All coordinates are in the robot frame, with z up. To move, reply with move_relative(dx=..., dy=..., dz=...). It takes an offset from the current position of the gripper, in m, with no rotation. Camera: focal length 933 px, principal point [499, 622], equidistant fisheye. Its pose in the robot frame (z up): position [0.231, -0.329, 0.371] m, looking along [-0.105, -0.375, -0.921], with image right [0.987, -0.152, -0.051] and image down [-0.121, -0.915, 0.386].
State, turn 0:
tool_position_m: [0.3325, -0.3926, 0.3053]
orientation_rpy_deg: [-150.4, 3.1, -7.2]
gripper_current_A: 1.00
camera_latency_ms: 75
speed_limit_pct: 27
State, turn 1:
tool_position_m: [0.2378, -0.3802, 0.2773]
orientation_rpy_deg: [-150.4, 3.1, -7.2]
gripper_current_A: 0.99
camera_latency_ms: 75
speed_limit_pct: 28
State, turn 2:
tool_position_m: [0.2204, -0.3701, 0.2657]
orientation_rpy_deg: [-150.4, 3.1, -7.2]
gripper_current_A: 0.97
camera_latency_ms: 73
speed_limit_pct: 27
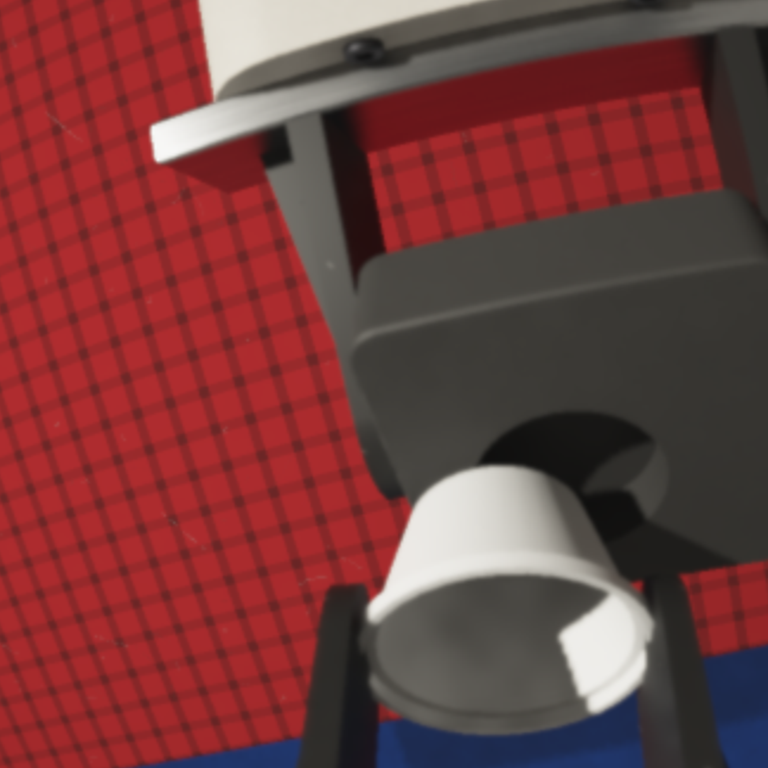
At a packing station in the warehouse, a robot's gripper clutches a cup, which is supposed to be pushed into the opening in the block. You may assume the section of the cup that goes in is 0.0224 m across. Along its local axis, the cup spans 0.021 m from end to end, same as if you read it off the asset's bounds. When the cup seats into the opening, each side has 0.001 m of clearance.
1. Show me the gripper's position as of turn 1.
[0.2378, -0.3802, 0.2773]
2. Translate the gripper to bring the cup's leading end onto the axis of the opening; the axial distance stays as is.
move_relative(dx=0.0101, dy=0.0047, dz=0.0028)
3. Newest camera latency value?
73 ms
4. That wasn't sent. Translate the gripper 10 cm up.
move_relative(dx=0.0000, dy=0.0000, dz=0.1000)
